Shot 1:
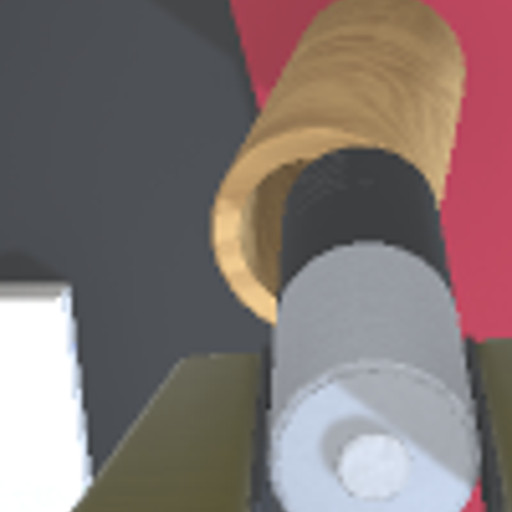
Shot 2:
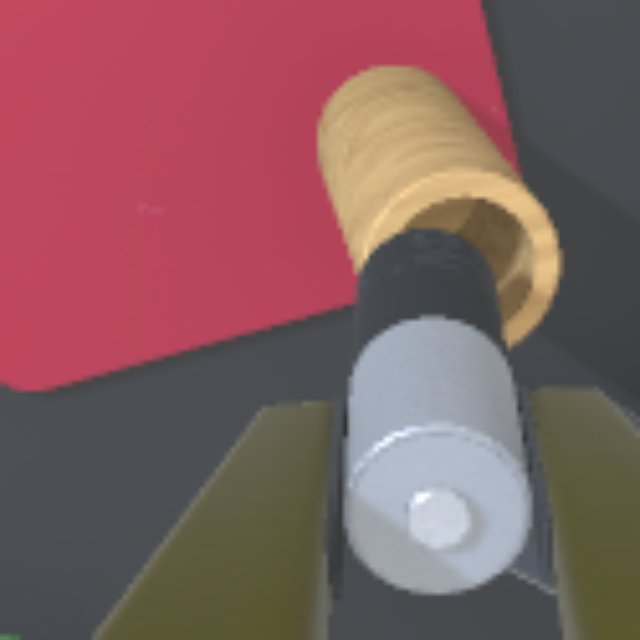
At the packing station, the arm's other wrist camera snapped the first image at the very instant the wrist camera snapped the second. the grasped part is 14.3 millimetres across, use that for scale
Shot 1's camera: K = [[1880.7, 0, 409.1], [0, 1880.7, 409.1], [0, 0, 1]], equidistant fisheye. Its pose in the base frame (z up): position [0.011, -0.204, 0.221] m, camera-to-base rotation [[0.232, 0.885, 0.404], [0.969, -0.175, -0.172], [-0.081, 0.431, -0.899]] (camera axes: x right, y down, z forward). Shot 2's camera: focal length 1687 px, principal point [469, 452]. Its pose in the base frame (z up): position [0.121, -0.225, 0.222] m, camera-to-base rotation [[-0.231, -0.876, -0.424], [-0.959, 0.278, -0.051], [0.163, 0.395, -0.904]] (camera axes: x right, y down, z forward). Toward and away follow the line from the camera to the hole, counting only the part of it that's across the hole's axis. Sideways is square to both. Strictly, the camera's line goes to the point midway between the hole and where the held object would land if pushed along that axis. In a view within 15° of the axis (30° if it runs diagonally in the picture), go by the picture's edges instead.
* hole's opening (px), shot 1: [320, 236]
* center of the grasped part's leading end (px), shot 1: [361, 219]
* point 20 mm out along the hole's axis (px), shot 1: [290, 320]
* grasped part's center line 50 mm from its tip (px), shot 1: [374, 461]
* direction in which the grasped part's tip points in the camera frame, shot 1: [-0.04, -0.42, 0.91]
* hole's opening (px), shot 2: [462, 269]
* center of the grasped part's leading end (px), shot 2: [426, 294]
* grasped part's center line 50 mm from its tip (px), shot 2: [438, 513]
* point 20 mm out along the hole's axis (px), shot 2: [497, 334]
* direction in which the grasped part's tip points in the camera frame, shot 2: [-0.04, -0.42, 0.91]
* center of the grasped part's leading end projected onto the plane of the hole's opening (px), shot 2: [424, 291]
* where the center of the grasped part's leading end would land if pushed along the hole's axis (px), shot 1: [362, 215]
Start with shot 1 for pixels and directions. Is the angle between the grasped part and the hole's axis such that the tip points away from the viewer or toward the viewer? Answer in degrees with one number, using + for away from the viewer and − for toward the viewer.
3
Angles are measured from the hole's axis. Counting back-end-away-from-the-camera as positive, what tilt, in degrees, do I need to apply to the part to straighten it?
3 degrees
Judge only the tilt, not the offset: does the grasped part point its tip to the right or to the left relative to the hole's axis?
left
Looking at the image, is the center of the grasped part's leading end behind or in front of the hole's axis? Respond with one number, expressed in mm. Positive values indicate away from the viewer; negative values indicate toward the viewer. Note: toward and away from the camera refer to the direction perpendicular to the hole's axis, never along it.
-3.2
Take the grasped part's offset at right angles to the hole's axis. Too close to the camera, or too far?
Too close.
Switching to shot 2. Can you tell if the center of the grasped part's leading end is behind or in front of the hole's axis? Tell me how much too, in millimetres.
behind, 0.3 mm
